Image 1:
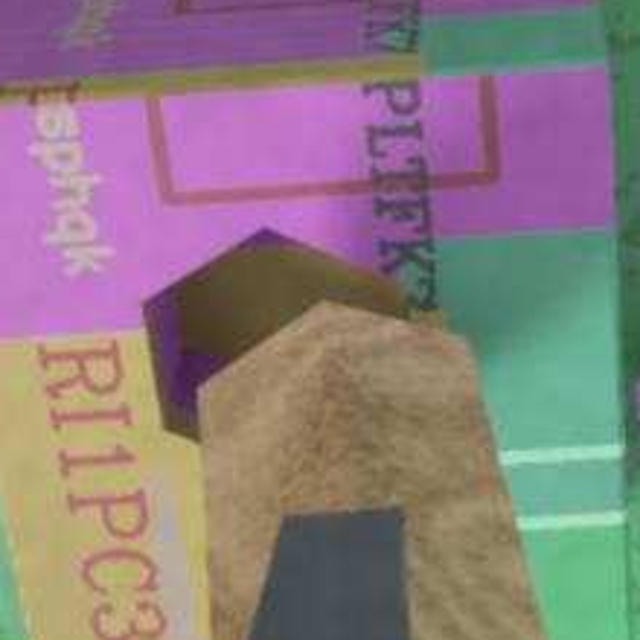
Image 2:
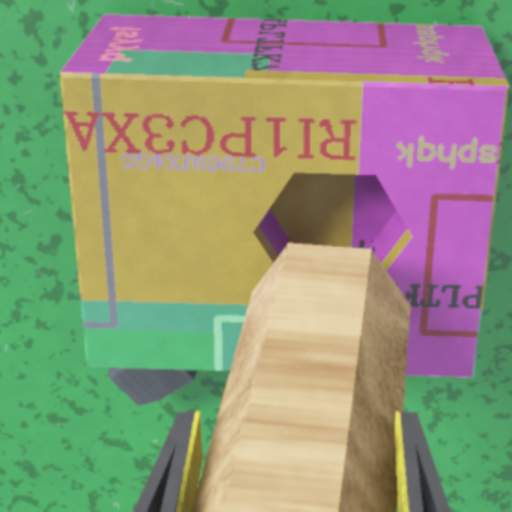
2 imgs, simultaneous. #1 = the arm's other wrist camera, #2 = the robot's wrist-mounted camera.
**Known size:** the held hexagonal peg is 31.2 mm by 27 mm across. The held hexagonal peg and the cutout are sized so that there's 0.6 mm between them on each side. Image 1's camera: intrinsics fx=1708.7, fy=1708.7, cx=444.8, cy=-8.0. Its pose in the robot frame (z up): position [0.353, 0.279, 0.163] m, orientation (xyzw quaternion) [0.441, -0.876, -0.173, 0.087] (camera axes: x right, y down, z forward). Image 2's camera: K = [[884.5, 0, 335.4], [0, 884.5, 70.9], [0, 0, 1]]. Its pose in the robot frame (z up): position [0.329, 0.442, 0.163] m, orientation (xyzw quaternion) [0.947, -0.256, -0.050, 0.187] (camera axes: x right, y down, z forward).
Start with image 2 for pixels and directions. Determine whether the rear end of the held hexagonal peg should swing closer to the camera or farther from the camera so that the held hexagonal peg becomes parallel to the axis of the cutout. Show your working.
Tip at (331, 294)
30 mm back along its center line: (309, 423)
If it were straight, that would be at (330, 405)
The difference has a component of 21.0 px farther from the camera
At about 4.67 px/mm, that's 21.0 / 4.67 = 4.5 mm
Its rear end leans asin(4.5 / 30) = 9° that way, so its tip points closer to the camera
Answer: Closer
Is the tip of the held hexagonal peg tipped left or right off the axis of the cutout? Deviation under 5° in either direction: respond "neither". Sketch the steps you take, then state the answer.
Tip at (331, 294)
30 mm back along its center line: (309, 423)
If it were straight, that would be at (330, 405)
The difference has a component of 21.4 px left
At about 6.0 px/mm, that's 21.4 / 6.0 = 3.6 mm
Its rear end leans asin(3.6 / 30) = 7° that way, so its tip points right
Answer: Right
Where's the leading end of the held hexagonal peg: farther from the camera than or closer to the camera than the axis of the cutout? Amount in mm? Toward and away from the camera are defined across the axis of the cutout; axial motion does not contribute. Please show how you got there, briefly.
Image 2: tip at (331, 294), cutout at (332, 234)
Image 1: tip at (342, 413), cutout at (282, 358)
Let g be the gap along the axis, d the offset away from image 2's camera, and s the offset to the right in image 2
s ≈ -0.2 mm
In image 2 it looks 11.5 mm out along the axis: 0.54 g + 0.84 d = 11.5
In image 1 it looks 4.5 mm out along the axis: 0.57 g - 0.22 d - 0.79 s = 4.5
Solving: g = 10.3 mm, d = 7.0 mm
Answer: 7.0 mm farther
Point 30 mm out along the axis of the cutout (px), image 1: (253, 549)
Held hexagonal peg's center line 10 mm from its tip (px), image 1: (353, 483)
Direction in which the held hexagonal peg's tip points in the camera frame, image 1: [-0.16, -0.47, 0.87]
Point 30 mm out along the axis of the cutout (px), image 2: (332, 329)
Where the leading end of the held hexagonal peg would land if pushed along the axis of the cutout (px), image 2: (331, 263)
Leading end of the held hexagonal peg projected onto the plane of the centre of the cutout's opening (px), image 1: (347, 354)
